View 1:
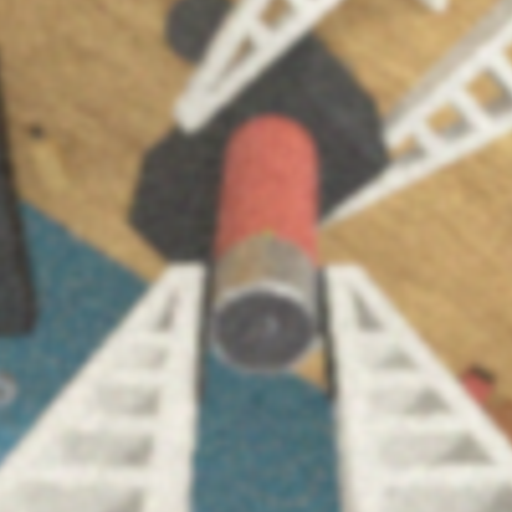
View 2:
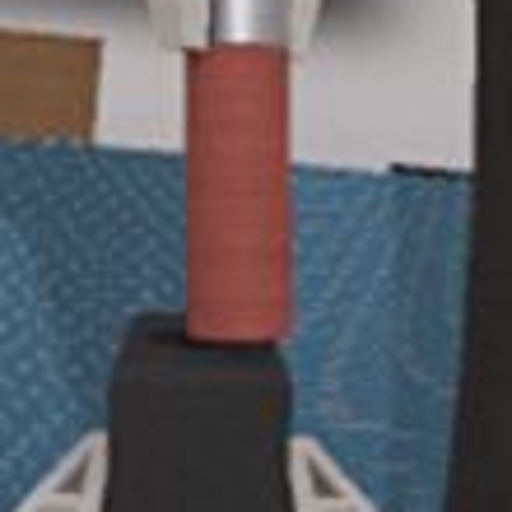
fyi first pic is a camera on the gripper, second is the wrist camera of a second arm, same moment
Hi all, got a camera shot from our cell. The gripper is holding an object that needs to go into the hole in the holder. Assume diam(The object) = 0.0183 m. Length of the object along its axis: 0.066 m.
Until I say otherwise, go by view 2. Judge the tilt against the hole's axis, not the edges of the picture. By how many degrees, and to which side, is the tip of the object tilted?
2° to the right

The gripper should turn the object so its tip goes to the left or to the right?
So the tip goes to the left.

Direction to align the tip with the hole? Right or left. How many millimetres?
left, 7 mm

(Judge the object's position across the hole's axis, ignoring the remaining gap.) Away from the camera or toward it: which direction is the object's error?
Toward the camera.

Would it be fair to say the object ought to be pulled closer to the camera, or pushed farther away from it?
pushed

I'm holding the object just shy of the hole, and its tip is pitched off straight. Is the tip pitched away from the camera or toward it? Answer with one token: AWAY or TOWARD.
TOWARD
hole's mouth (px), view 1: [264, 196]
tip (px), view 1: [270, 156]
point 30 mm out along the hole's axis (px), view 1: [264, 262]
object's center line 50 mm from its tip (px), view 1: [265, 283]
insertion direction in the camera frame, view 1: [-0.01, -0.34, 0.94]
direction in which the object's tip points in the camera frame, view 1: [0.01, -0.39, 0.92]
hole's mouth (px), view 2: [198, 338]
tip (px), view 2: [240, 334]
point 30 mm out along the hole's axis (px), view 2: [201, 171]
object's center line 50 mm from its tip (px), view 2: [236, 44]
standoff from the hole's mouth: 2 mm
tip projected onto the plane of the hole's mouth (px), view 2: [239, 347]
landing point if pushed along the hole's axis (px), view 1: [270, 151]

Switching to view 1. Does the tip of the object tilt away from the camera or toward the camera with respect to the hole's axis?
toward

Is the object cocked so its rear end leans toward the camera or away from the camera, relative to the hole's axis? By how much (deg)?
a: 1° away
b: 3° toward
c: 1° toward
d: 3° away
d

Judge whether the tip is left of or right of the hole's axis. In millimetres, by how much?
right, 1 mm
